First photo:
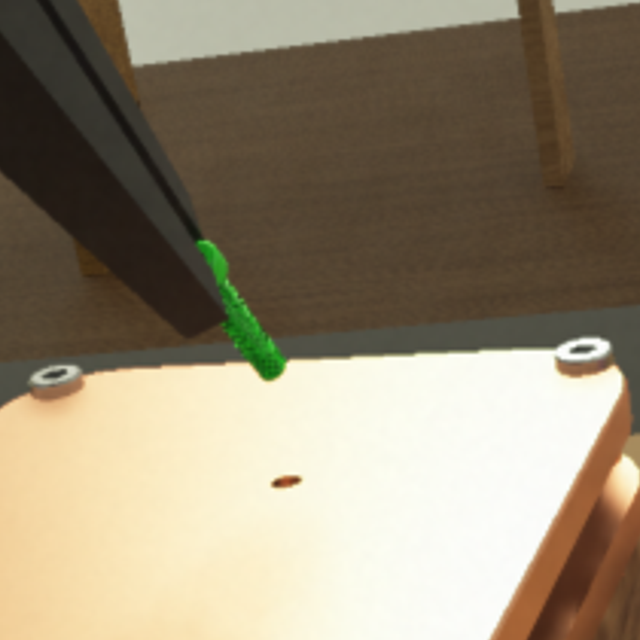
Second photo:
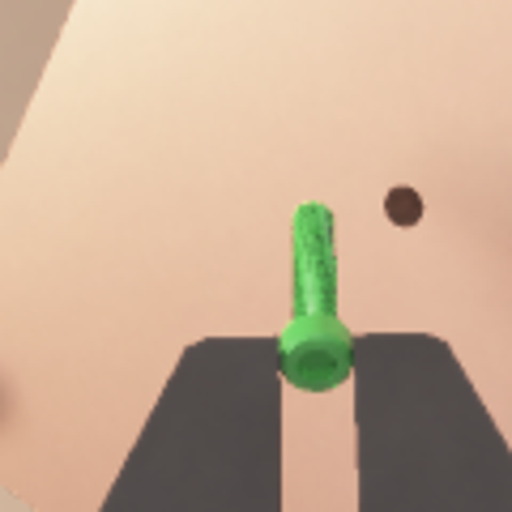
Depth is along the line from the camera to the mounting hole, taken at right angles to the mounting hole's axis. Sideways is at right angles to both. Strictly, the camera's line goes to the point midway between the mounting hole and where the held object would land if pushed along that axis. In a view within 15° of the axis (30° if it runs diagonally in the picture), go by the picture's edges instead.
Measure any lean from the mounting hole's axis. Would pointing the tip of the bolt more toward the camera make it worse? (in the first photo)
No
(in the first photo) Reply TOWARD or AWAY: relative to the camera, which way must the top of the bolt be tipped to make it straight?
AWAY
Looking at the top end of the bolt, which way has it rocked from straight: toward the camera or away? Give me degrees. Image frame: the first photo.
Toward the camera, 29°
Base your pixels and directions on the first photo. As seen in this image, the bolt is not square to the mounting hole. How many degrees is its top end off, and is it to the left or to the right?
17 degrees, to the left
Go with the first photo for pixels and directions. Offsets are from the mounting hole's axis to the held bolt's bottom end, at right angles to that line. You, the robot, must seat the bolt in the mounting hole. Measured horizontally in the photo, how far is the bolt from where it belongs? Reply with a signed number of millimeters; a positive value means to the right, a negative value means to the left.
+0.8 mm
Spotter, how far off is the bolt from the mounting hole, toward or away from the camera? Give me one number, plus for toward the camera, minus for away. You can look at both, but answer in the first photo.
-2.2 mm
